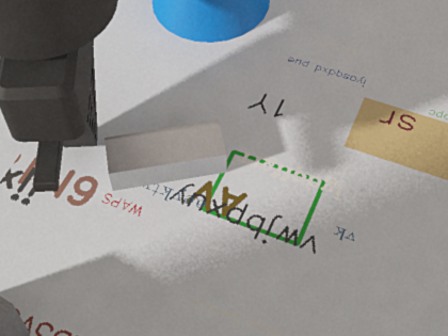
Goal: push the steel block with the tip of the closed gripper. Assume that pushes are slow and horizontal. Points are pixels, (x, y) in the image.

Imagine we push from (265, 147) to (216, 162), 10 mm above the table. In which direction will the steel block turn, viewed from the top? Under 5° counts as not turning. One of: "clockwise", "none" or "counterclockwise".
clockwise
